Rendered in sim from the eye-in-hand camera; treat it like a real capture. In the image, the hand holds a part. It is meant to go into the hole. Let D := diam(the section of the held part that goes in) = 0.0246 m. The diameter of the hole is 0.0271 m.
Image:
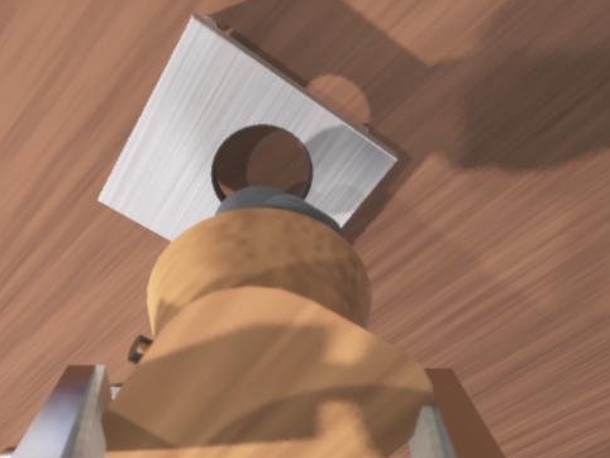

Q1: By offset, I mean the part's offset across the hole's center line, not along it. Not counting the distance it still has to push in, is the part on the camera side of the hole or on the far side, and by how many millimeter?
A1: On the far side, 5.2 mm.
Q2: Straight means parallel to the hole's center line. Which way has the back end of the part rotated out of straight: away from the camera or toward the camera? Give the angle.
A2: Away from the camera, 3°
